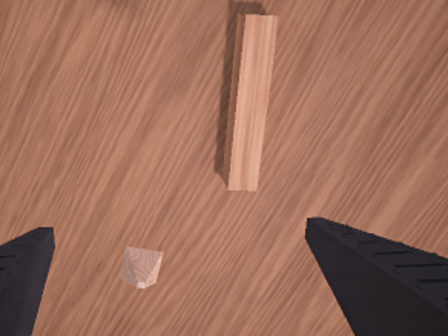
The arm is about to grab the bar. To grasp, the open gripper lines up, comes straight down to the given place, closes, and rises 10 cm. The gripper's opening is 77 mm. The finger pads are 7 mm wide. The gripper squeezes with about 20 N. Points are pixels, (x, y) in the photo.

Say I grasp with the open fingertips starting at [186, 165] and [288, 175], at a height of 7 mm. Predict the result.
It's held firmly, and lifts cleanly.
